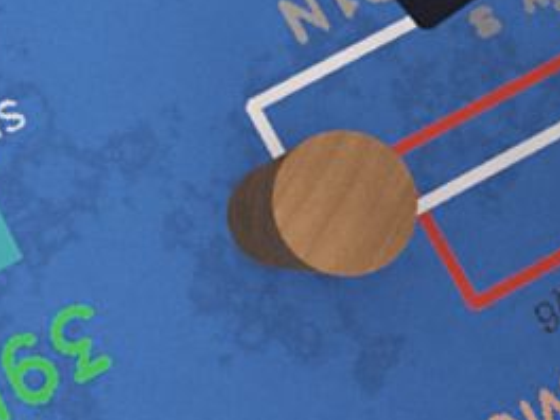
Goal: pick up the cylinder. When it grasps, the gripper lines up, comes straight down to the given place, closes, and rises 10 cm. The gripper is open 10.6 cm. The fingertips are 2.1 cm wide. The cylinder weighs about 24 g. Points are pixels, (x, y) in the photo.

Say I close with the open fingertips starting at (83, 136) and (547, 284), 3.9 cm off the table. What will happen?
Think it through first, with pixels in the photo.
Way in: clear.
The fingers overlap it by 3.3 cm from their tips.
Width at the pads: 2.6 cm
Once gripped, the pads press on it head-on.
Weight: about 24 g
Center of mass: (306, 210), 0.0 cm horizontally from the middle of where it's gripped
The pads can hold that.
Answer: It's held firmly, and lifts cleanly.
